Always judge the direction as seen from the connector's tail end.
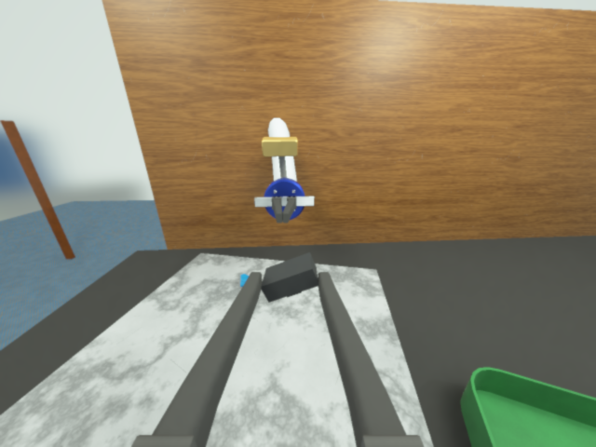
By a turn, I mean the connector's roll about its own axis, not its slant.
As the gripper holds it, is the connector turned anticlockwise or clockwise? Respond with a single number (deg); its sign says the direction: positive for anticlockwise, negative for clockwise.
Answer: 23
